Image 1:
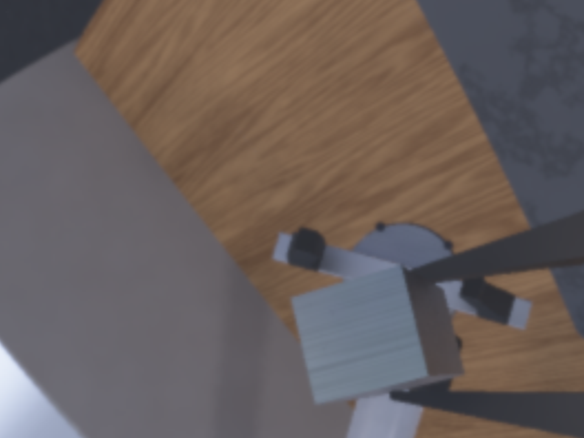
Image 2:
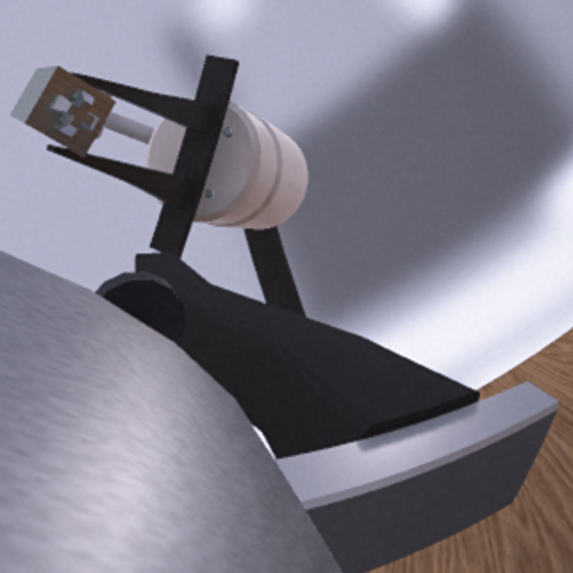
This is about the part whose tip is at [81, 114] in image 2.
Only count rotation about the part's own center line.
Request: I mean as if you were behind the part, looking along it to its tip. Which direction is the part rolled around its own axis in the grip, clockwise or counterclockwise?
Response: counterclockwise

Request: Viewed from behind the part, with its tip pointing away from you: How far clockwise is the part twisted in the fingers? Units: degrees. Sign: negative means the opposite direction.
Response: -14
